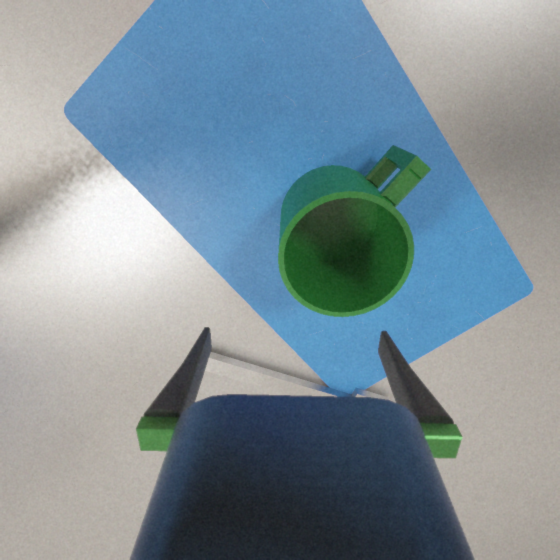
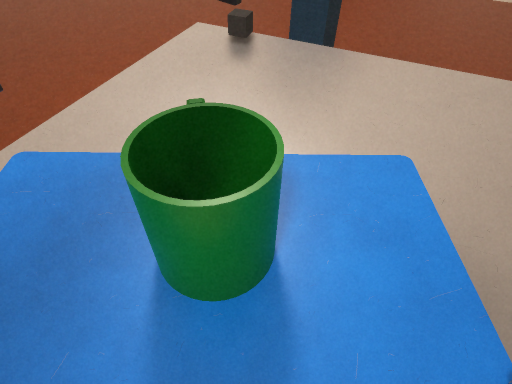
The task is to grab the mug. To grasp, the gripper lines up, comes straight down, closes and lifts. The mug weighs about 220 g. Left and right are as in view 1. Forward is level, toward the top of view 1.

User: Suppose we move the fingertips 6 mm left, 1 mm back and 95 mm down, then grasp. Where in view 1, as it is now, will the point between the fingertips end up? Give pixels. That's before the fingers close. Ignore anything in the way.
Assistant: (283, 259)

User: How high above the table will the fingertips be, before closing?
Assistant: 58 mm

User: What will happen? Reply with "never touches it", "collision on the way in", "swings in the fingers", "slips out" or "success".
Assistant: success
